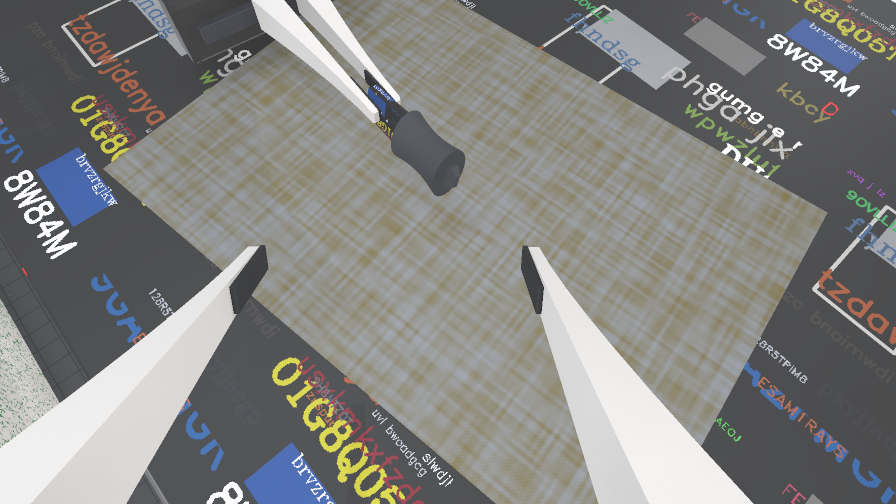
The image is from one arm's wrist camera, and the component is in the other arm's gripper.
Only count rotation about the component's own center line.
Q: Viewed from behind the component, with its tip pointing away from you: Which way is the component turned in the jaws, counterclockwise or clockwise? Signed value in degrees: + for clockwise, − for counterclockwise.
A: -15
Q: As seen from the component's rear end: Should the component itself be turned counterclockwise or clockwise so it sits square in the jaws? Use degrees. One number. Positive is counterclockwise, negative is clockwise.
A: -15
